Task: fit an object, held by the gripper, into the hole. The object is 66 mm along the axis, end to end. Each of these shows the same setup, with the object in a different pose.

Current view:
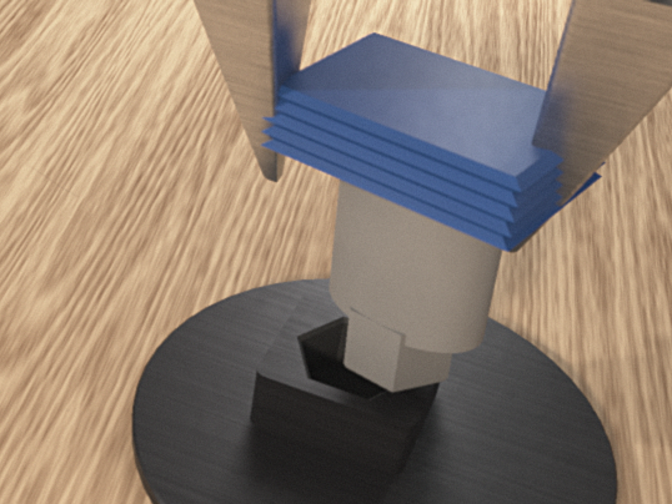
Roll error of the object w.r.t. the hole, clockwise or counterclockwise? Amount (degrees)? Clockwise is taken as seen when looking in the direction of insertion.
clockwise, 18 deg
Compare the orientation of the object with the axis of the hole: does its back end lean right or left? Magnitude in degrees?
left, 4 deg
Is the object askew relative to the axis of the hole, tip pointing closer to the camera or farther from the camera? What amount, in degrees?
0 deg
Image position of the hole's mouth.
[356, 356]
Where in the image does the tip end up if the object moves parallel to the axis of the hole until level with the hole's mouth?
[394, 368]

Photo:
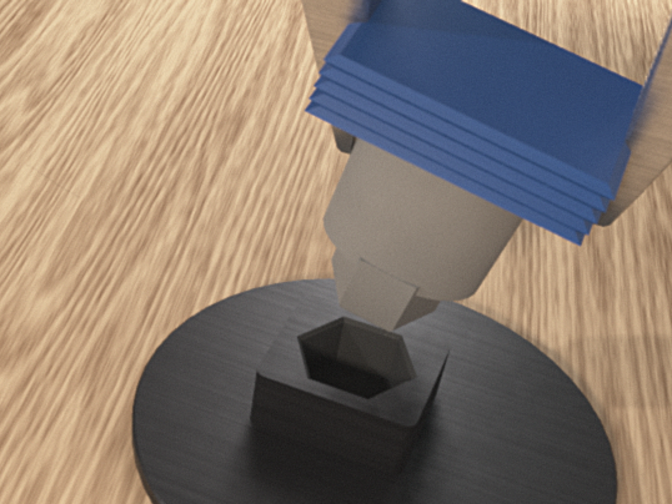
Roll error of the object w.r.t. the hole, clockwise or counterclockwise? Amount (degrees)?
0 deg
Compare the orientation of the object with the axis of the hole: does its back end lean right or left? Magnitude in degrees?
right, 10 deg
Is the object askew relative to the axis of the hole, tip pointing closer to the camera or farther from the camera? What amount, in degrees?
farther, 10 deg
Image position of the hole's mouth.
[356, 356]
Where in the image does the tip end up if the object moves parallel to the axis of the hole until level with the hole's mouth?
[371, 329]

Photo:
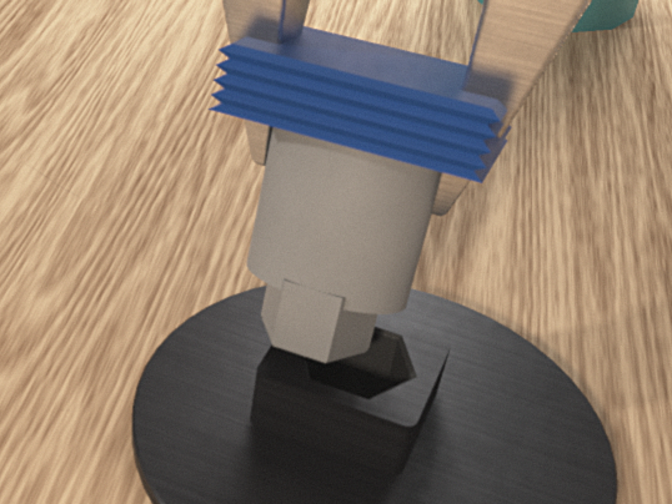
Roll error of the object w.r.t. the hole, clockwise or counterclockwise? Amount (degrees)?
counterclockwise, 1 deg
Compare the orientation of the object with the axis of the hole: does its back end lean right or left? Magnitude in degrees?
right, 2 deg
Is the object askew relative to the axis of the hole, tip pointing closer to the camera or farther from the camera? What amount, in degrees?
closer, 13 deg
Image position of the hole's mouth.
[356, 356]
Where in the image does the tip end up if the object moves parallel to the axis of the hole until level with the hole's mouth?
[311, 344]

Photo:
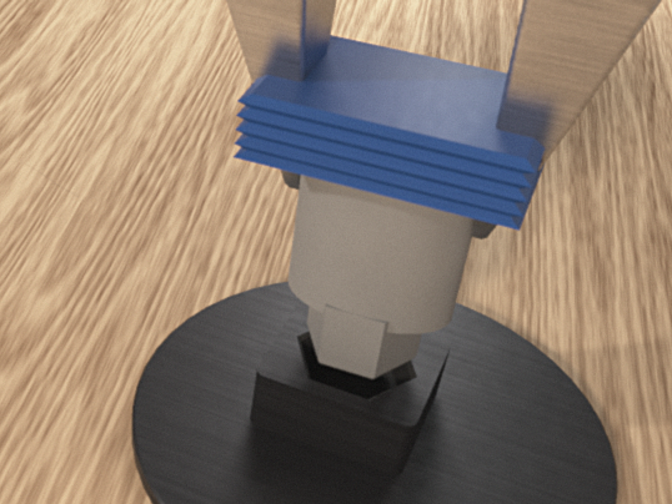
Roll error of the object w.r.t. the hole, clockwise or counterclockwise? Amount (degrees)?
counterclockwise, 1 deg
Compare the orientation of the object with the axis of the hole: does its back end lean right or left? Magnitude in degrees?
left, 2 deg
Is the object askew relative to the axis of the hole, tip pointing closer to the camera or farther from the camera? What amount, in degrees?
0 deg
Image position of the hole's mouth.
[356, 356]
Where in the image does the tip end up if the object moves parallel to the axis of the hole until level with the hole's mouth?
[358, 351]

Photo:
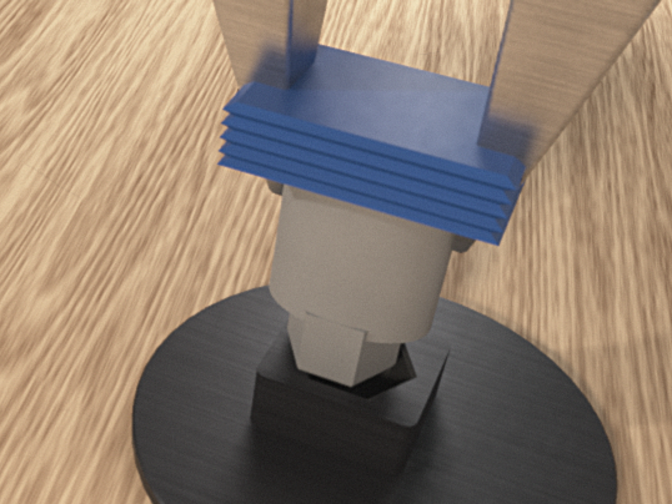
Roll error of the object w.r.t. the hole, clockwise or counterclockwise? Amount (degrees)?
counterclockwise, 1 deg
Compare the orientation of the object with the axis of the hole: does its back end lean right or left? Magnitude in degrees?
0 deg
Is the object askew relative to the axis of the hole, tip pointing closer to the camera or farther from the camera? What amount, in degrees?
0 deg
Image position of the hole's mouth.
[356, 356]
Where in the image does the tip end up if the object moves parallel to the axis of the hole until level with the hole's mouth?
[339, 350]

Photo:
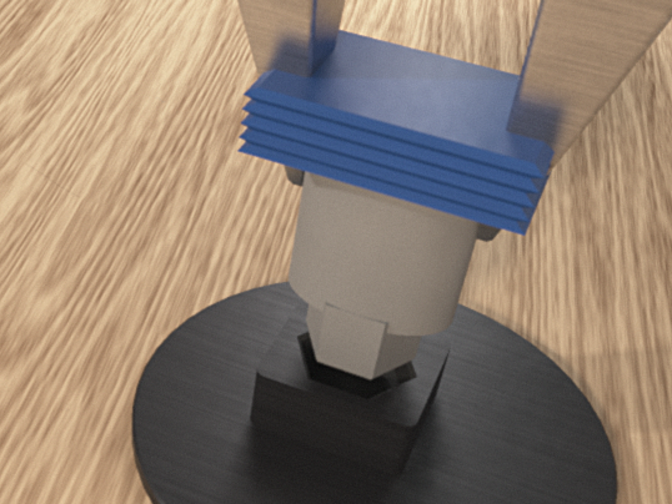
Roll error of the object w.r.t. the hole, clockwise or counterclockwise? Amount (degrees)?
0 deg
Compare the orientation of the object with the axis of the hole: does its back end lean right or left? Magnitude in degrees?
0 deg
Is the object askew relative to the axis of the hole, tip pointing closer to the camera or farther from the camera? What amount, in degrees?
0 deg
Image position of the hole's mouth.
[356, 356]
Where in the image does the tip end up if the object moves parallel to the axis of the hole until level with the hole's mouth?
[356, 356]

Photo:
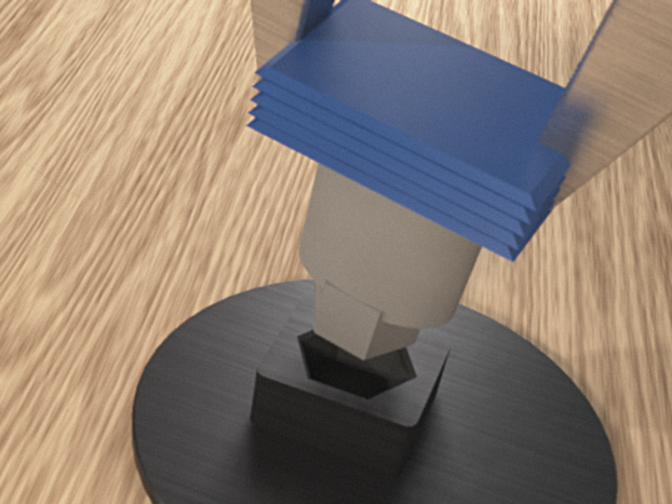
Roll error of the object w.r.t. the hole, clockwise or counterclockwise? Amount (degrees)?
clockwise, 10 deg
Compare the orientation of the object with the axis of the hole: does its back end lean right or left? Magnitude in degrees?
right, 3 deg
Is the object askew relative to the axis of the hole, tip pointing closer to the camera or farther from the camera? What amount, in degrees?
farther, 8 deg
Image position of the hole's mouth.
[356, 356]
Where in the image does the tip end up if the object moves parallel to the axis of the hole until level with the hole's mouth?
[356, 349]

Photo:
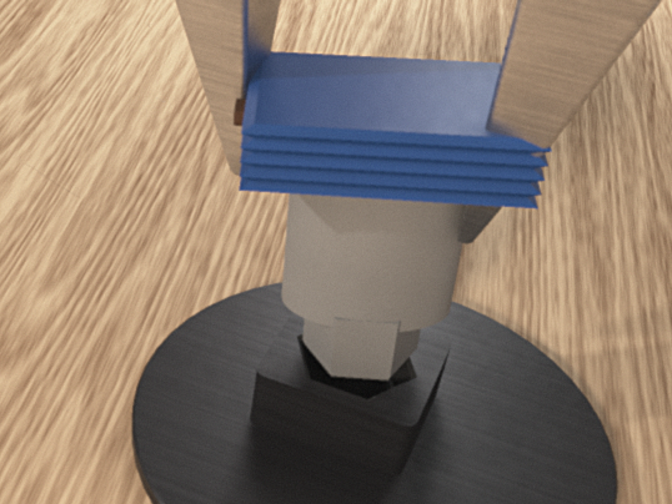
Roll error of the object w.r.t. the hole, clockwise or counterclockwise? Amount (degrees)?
counterclockwise, 18 deg
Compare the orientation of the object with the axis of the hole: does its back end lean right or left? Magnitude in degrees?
left, 4 deg
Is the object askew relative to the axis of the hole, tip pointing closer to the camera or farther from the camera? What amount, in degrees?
closer, 1 deg
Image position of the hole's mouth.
[356, 356]
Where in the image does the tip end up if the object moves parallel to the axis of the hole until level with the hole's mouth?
[358, 351]
